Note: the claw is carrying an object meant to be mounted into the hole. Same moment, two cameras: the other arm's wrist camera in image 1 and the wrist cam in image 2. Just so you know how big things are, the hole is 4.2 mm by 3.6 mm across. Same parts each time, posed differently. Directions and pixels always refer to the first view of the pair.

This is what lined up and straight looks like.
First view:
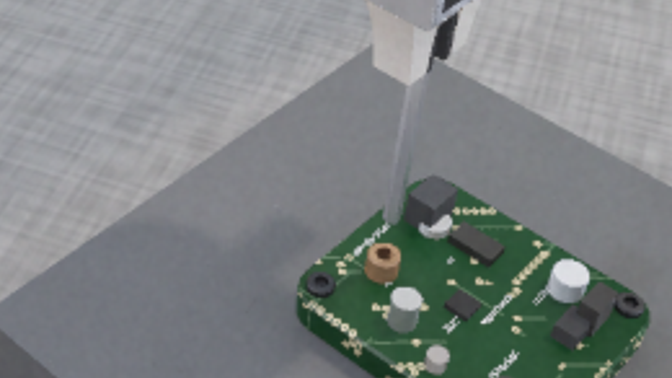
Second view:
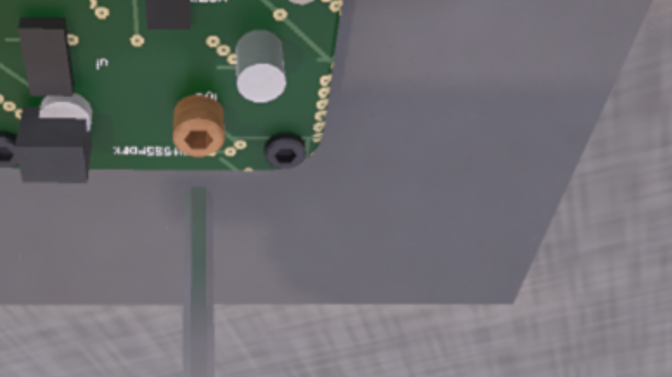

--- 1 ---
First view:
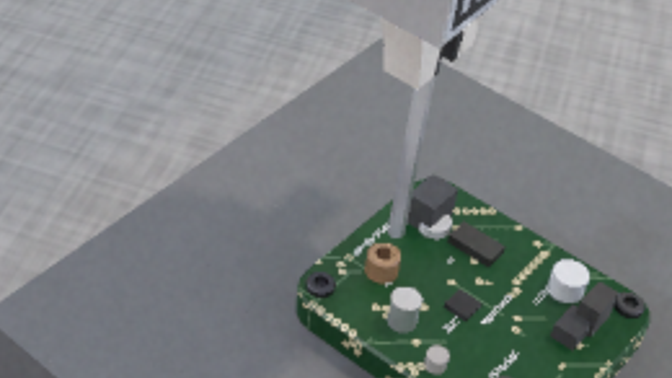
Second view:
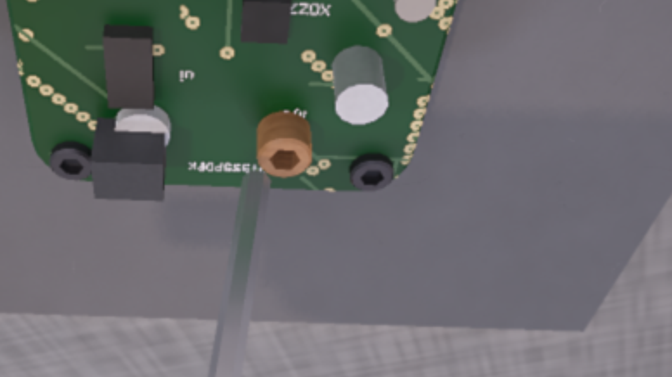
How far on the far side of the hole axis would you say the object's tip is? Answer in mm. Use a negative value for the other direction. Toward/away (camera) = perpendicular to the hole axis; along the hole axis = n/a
3

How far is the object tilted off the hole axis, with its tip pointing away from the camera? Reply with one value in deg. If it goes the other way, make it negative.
-8.7
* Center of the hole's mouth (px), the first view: [384, 253]
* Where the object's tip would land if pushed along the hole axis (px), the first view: [393, 243]

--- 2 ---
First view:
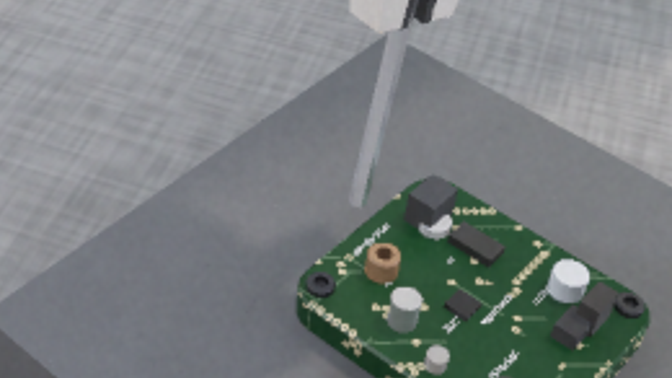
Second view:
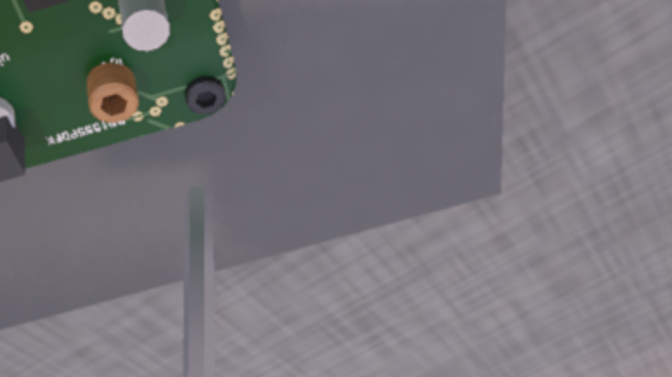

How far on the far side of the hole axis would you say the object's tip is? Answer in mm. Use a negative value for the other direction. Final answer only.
-6

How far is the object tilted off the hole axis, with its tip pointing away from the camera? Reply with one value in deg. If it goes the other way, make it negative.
-7.9
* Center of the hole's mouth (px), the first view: [384, 253]
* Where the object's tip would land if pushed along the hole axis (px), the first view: [346, 269]

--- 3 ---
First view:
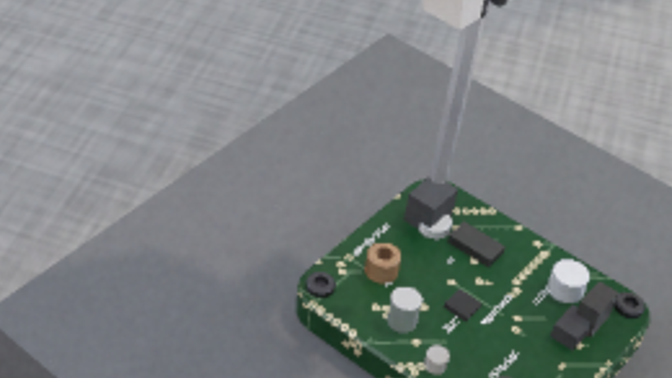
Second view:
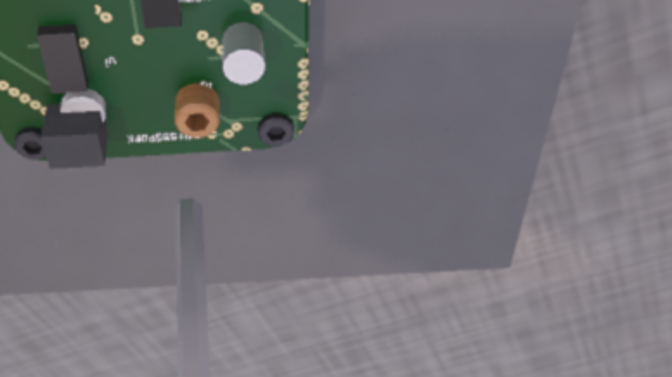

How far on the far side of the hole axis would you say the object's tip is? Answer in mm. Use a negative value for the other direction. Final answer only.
-4

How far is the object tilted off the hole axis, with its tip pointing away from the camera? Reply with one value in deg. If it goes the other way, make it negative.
2.1
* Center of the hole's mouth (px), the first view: [384, 253]
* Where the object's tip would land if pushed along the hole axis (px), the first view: [417, 273]

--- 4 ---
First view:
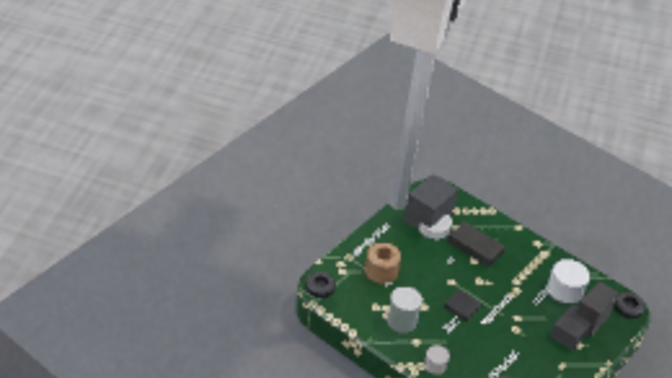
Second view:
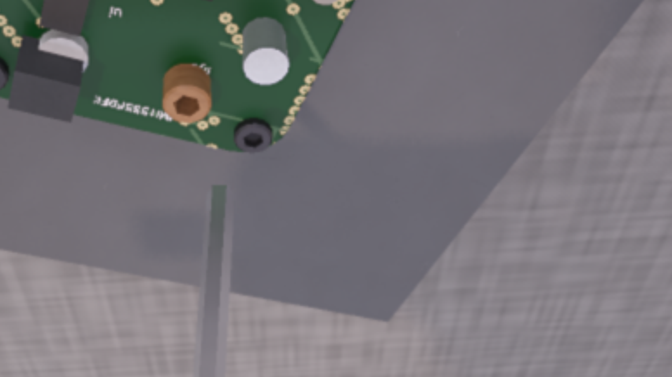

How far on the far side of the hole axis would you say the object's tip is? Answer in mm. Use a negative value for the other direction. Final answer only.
-5

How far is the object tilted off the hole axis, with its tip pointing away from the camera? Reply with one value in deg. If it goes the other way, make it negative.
-3.9
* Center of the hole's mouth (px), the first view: [384, 253]
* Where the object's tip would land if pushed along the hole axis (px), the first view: [384, 270]
